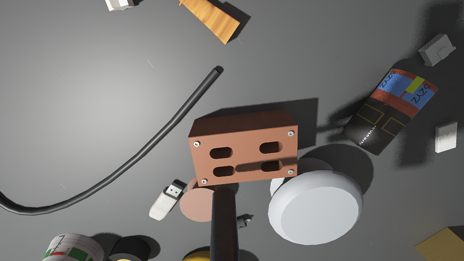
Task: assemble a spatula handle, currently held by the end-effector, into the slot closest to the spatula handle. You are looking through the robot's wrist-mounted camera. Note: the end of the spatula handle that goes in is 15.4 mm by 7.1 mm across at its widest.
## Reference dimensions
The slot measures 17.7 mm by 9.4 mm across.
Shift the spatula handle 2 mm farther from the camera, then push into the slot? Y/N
No. That move goes the wrong way. Swing the spatula handle's rear end 7 degrees closer to the camera, pivoting on its leading end. Shift the spatula handle 2 mm closer to the camera. Then push it straight in.
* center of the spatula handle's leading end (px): (223, 189)
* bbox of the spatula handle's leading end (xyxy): [217, 186, 230, 191]
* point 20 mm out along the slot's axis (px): (223, 188)
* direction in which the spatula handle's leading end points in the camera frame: [-0.04, -0.51, 0.86]
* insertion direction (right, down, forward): [-0.03, -0.41, 0.91]
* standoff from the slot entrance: 19 mm
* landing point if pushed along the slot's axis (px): (224, 173)
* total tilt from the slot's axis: 7 degrees
